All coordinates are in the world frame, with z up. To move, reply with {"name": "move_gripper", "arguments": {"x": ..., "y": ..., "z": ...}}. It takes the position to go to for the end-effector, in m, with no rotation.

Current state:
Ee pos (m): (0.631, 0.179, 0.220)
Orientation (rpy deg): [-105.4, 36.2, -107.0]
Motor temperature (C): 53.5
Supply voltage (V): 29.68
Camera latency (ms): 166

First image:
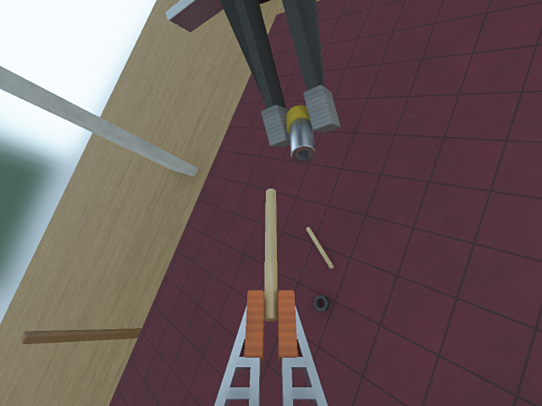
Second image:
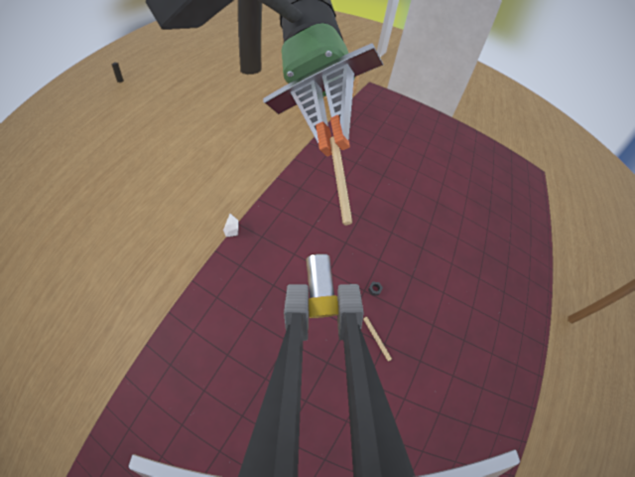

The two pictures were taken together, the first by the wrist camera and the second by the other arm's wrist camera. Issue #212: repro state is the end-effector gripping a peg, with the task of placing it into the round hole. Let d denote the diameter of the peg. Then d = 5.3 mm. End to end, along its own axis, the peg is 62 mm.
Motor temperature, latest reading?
53.5 C
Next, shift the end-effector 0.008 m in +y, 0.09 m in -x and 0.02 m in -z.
{"name": "move_gripper", "arguments": {"x": 0.541, "y": 0.187, "z": 0.200}}
